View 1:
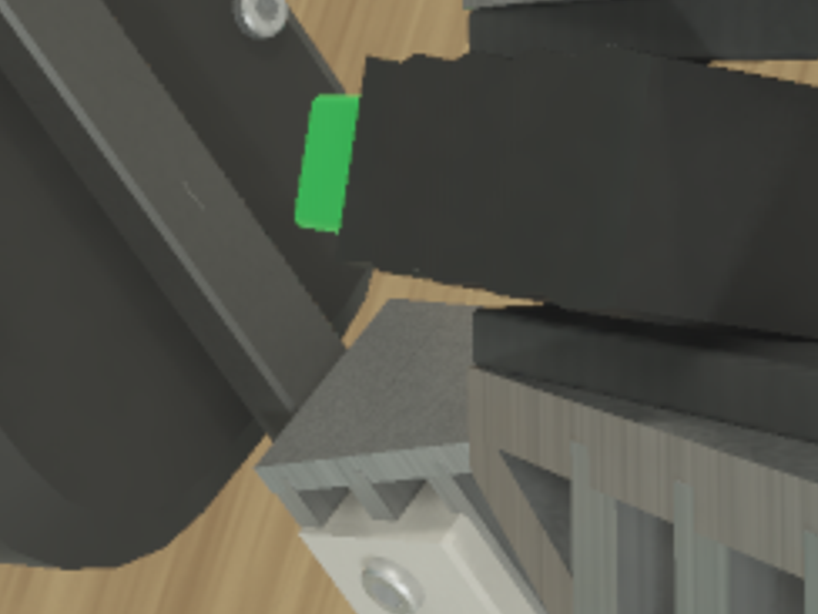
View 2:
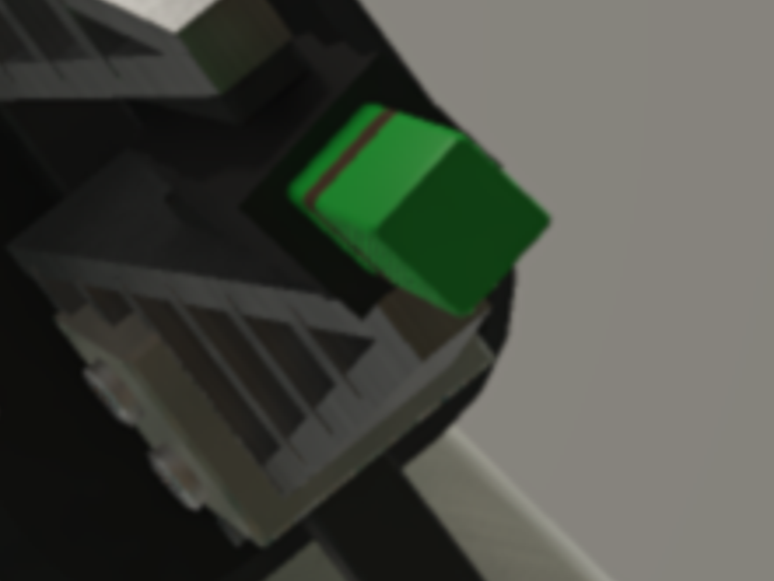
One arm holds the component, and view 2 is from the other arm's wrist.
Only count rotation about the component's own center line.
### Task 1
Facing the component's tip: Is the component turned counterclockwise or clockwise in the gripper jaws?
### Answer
Counterclockwise
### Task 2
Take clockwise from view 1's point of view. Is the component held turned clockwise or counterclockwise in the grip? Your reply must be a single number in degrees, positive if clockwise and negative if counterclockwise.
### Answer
+10
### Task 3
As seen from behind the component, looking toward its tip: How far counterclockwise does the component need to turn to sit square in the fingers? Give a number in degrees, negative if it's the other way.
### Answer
+10
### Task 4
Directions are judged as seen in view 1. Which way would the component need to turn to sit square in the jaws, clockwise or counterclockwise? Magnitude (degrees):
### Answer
10 deg counterclockwise
